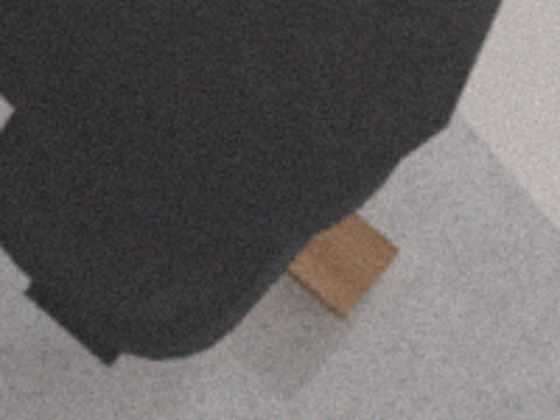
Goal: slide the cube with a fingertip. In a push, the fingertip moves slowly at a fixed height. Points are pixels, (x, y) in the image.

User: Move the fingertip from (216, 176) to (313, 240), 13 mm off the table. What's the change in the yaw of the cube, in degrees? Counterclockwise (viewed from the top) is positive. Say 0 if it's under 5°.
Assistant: 0
